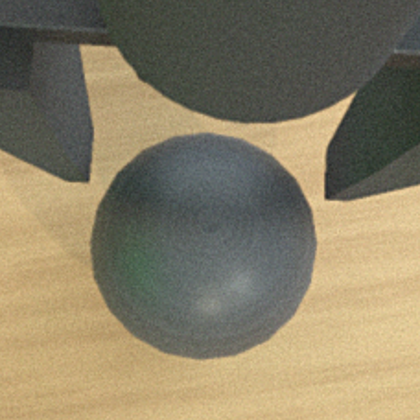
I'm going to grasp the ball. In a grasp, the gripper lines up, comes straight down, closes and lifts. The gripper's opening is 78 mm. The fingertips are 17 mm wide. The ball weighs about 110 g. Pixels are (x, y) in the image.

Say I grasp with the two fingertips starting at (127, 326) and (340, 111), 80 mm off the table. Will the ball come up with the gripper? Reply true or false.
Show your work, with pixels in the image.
Way in: clear.
Between the pads: nothing. They close 9 mm short of it.
Answer: false
